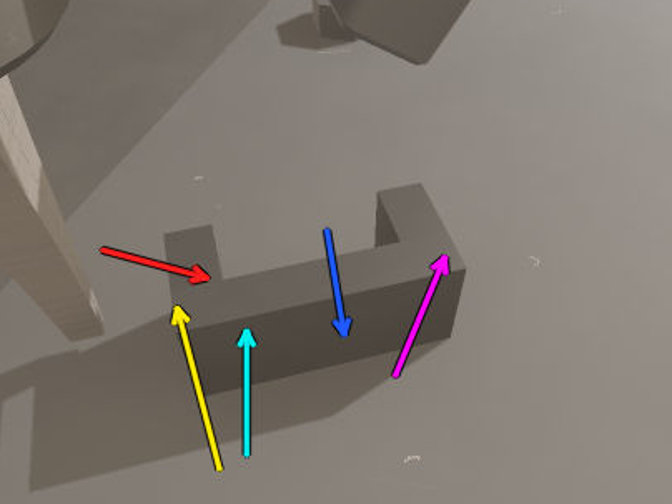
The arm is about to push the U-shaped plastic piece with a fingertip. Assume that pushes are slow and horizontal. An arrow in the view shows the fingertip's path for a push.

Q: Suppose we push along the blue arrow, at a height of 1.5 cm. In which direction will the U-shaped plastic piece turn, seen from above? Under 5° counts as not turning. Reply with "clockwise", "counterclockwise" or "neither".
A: clockwise
